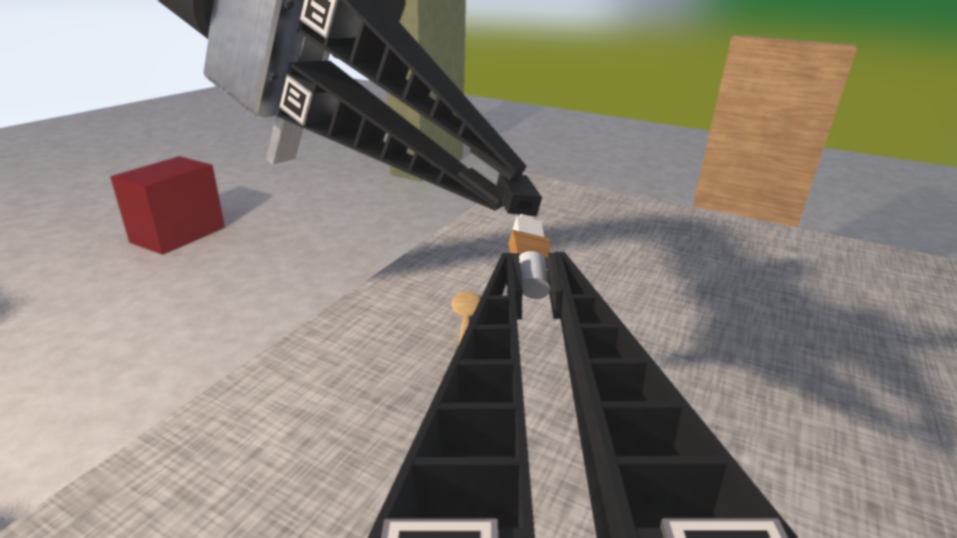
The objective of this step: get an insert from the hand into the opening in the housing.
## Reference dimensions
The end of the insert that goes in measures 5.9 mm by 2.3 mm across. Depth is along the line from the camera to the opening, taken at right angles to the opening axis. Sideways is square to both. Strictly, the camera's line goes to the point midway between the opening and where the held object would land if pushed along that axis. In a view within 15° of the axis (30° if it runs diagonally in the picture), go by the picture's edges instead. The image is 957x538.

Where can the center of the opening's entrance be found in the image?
[525, 205]
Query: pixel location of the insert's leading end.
[526, 218]
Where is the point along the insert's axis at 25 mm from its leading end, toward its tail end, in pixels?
[530, 249]
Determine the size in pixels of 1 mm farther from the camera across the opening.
2.2
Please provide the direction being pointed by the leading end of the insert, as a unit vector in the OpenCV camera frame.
[0.02, -0.50, 0.87]
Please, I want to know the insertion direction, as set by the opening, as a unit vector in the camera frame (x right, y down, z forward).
[-0.19, -0.51, 0.84]
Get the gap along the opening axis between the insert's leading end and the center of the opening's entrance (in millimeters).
12
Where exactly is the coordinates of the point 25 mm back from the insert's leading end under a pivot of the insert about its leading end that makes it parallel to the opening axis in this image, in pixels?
[545, 250]
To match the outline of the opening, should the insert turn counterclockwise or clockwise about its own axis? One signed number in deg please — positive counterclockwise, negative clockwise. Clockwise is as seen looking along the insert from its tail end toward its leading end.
3
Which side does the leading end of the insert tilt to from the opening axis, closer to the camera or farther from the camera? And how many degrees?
8 degrees farther
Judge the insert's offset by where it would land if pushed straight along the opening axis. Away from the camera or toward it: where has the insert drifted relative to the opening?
Toward it
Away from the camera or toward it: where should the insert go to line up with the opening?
Away from it
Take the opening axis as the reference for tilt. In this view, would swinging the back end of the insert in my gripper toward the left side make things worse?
Yes
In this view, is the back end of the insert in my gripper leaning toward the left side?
Yes
